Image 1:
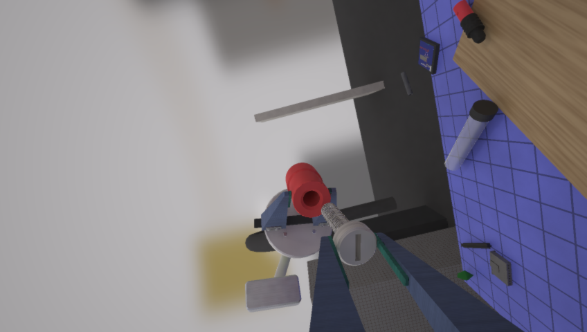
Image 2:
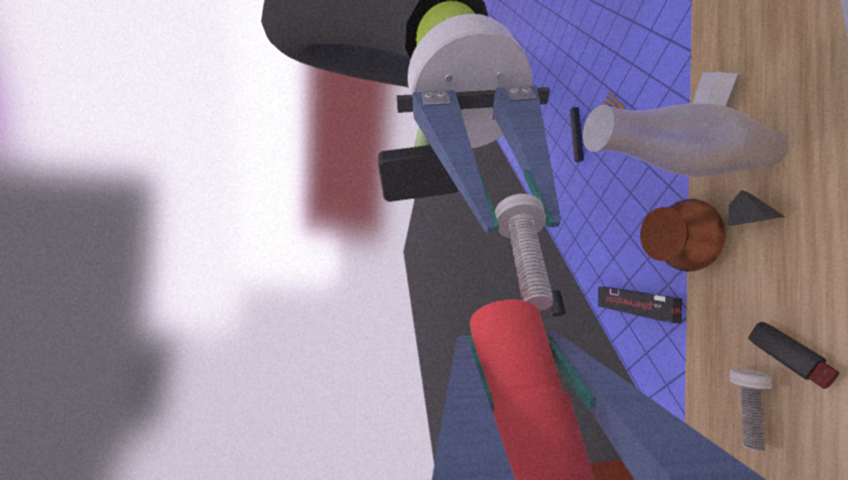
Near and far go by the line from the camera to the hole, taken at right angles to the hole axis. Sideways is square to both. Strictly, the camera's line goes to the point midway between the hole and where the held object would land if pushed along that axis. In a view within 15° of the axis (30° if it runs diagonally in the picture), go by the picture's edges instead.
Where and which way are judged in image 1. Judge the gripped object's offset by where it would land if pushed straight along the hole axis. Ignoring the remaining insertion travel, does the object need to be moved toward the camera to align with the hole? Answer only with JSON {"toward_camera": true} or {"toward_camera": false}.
{"toward_camera": true}
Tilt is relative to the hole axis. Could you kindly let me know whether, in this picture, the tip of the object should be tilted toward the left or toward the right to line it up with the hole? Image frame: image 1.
The tip should be tilted toward the right.
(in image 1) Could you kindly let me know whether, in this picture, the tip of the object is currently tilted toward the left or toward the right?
The tip is tilted toward the left.
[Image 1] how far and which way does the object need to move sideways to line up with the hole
7 mm left
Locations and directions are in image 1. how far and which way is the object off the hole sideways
7 mm right
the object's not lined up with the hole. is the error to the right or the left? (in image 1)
to the right
